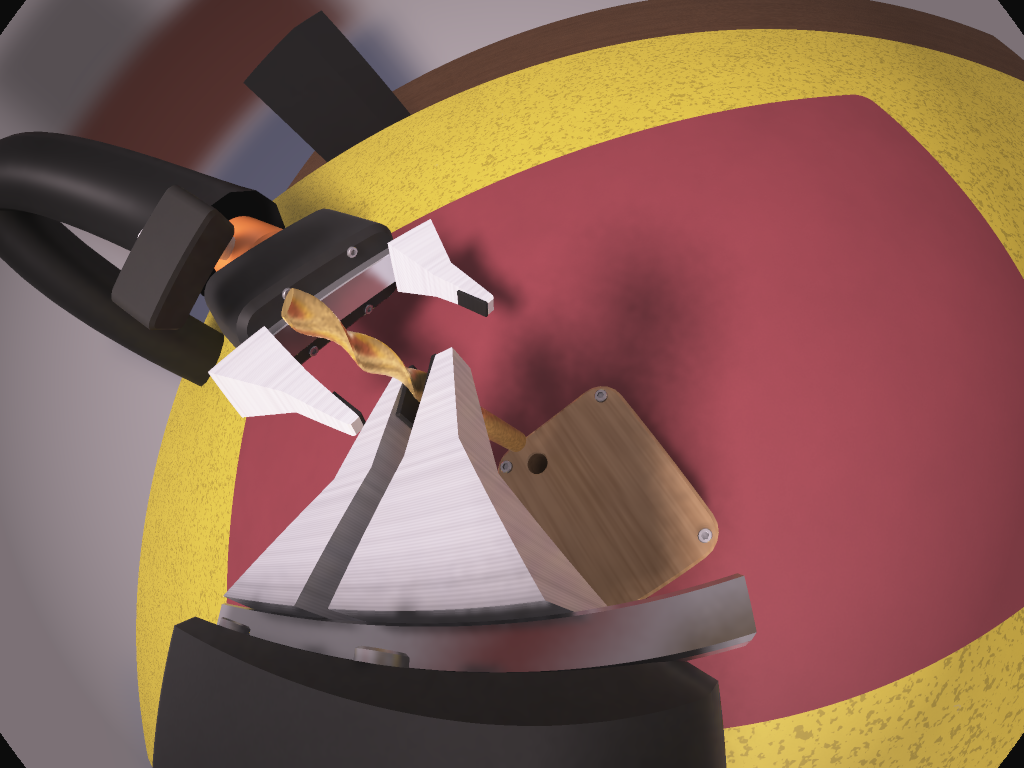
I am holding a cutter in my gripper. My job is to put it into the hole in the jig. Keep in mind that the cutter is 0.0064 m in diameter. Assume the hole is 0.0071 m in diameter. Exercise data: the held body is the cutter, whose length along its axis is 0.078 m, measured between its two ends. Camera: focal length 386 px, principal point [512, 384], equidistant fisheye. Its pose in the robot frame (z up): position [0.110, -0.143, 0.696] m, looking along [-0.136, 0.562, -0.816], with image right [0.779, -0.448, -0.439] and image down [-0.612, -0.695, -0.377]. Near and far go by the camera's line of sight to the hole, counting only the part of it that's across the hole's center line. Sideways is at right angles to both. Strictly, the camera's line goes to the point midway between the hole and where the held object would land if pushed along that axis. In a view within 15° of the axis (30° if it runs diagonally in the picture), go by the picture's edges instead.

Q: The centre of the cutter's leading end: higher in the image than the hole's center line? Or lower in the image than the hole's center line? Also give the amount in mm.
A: higher, 2.9 mm

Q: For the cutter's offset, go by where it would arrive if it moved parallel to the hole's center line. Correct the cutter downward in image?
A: Yes

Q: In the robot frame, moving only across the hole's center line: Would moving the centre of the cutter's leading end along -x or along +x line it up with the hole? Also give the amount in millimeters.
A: -x, 1.8 mm

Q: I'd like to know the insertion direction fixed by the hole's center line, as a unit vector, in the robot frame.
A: [0.00, 0.00, -1.00]

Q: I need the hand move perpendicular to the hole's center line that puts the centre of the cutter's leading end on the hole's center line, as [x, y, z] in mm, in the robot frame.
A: [-1.8, -2.8, 0.0]

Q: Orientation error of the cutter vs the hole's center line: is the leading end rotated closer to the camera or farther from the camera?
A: closer

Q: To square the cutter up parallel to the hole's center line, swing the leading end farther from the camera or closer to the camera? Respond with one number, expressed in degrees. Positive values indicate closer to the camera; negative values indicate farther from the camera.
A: -2

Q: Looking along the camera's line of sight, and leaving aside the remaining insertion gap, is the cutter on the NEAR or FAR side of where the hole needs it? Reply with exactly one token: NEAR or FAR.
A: FAR

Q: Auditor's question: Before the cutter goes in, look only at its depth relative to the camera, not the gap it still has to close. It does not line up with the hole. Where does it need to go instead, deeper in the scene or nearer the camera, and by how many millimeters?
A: Nearer the camera, 1.7 mm

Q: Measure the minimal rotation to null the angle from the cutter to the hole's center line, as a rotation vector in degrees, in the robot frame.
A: [2, 1, 0]
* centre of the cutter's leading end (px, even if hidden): [517, 442]
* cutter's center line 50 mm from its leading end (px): [402, 374]
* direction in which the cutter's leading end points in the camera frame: [0.47, 0.39, 0.79]
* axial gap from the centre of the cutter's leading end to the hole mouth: 15.3 mm
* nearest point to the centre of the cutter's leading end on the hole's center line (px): [517, 453]
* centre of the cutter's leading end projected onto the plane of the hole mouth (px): [537, 453]
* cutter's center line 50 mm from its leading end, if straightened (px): [409, 377]
